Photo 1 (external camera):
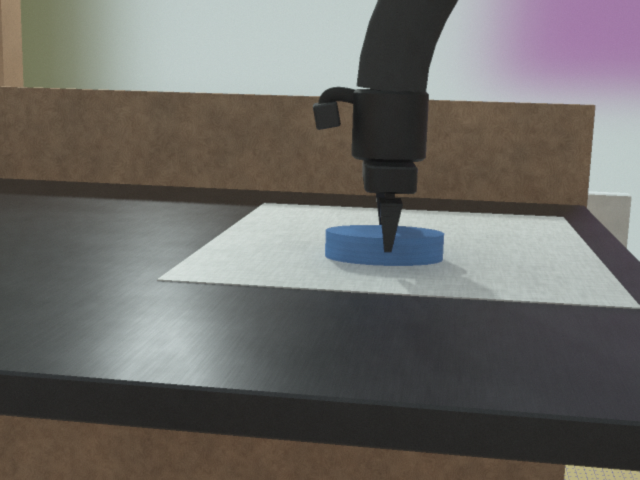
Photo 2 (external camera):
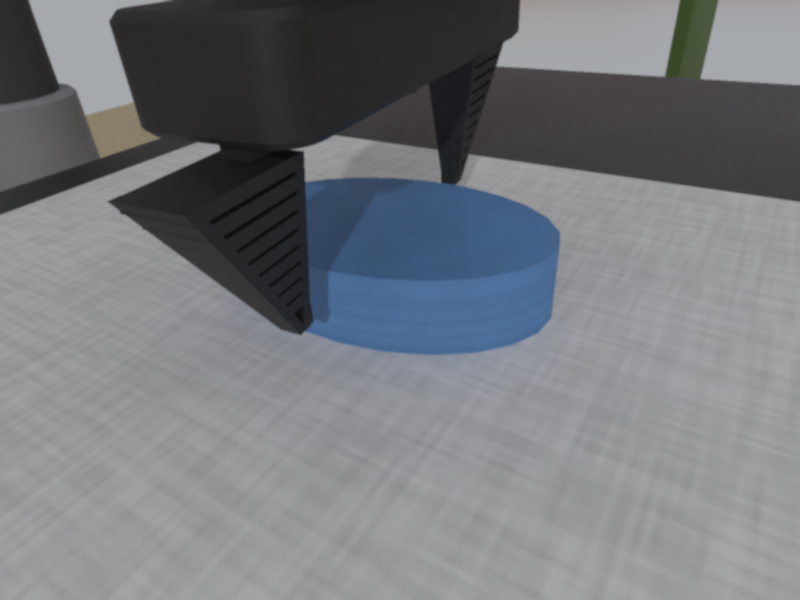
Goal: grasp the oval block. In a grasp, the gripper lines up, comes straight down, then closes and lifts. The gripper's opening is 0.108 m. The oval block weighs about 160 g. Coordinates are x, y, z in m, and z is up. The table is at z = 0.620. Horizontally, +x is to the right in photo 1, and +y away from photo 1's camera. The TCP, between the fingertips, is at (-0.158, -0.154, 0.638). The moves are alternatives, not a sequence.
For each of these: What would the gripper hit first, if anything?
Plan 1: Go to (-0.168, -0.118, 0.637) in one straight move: The oval block
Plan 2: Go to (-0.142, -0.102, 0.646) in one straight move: The oval block
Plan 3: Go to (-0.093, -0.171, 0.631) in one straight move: Nothing
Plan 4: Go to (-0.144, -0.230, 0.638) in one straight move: The oval block
